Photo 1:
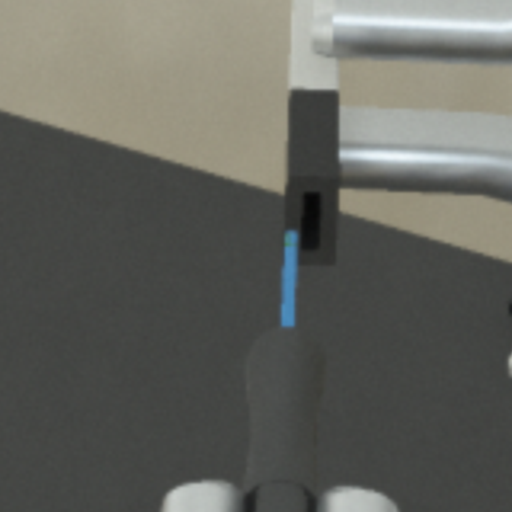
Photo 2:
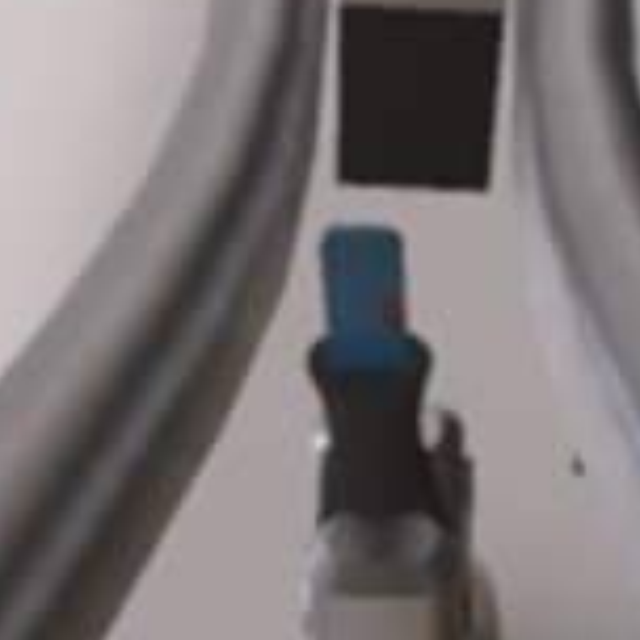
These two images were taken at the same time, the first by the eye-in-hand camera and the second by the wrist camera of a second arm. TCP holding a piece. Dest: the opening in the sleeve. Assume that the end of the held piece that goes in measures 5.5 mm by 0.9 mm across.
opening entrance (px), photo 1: (311, 221)
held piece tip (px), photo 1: (290, 251)
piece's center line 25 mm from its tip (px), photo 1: (282, 462)
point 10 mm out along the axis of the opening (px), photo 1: (310, 285)
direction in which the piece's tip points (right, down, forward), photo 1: [0.05, -0.63, 0.77]
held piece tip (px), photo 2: (359, 229)
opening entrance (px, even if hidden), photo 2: (414, 158)
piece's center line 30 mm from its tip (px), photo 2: (377, 474)
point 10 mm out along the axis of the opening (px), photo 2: (409, 255)
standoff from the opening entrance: 9.9 mm
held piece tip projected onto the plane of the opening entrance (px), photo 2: (362, 132)
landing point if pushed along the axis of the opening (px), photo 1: (292, 189)
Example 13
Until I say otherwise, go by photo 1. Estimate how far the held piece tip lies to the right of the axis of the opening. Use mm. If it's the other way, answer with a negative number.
-1.7
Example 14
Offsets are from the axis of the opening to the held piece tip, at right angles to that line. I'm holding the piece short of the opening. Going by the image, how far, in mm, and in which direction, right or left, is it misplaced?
1.7 mm, left
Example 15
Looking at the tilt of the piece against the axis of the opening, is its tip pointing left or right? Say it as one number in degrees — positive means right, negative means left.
0
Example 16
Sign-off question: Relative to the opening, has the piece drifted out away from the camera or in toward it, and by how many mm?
In toward the camera, 3.2 mm
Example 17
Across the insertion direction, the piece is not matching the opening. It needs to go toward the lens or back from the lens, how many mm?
Back from the lens, 3.2 mm.
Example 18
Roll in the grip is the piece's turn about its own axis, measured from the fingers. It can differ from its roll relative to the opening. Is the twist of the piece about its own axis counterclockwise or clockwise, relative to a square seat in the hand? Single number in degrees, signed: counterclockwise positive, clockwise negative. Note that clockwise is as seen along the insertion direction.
0
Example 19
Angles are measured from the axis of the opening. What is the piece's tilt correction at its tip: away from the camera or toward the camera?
The tip needs 3° away from the camera.
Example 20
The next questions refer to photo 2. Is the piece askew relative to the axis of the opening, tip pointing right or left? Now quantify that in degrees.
left, 3 degrees
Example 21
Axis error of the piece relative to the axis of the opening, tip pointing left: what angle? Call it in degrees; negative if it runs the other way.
3
